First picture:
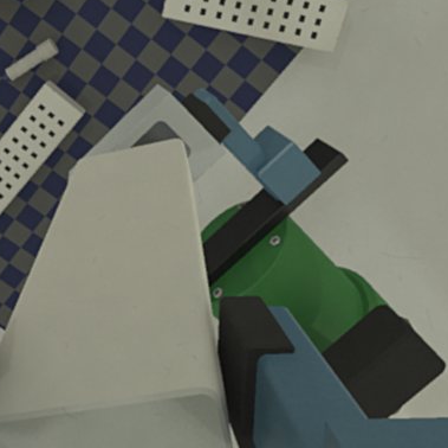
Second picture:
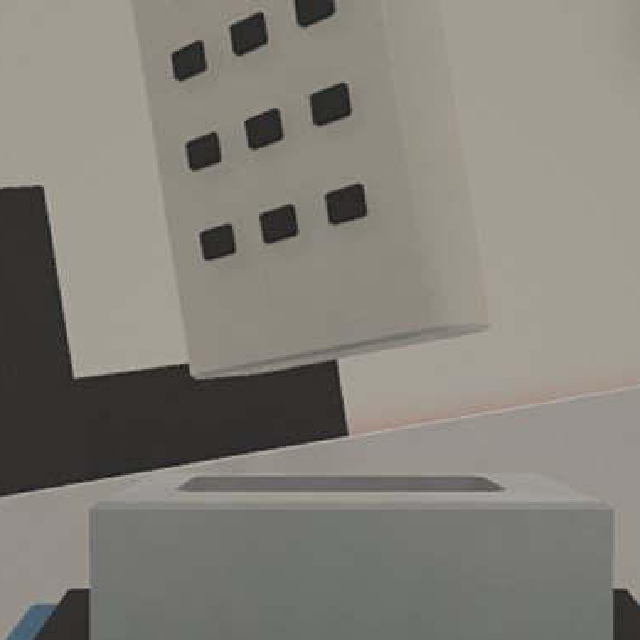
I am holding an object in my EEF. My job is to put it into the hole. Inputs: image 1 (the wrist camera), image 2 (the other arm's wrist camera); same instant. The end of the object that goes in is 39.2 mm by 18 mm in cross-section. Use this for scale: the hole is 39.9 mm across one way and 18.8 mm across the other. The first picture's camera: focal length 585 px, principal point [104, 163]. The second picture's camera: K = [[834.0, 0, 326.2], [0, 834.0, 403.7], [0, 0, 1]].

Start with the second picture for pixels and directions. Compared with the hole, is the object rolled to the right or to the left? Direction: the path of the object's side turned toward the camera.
Left

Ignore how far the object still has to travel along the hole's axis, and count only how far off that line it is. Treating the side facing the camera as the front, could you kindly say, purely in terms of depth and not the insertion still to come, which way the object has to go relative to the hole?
Toward the front

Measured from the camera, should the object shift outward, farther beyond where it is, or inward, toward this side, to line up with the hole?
Inward

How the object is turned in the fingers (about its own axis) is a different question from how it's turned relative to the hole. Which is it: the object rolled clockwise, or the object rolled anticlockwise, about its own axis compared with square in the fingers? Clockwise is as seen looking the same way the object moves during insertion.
Anticlockwise

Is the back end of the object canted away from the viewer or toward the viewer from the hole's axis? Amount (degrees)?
0°

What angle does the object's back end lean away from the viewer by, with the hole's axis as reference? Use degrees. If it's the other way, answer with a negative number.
0

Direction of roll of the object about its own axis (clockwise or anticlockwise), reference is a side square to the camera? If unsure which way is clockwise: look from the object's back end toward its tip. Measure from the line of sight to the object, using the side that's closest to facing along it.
Clockwise
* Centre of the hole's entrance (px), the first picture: [140, 170]
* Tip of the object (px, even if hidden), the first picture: [134, 171]
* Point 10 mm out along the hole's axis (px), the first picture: [142, 176]
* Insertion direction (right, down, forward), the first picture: [-0.03, -0.21, 0.98]
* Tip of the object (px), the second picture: [337, 355]
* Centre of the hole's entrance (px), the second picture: [339, 482]
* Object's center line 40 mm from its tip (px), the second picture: [290, 61]
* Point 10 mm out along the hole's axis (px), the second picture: [339, 405]
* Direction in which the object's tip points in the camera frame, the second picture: [0.16, 0.99, 0.01]
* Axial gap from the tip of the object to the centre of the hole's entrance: 16.6 mm
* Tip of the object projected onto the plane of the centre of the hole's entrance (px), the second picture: [337, 478]
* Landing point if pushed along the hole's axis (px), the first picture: [130, 161]
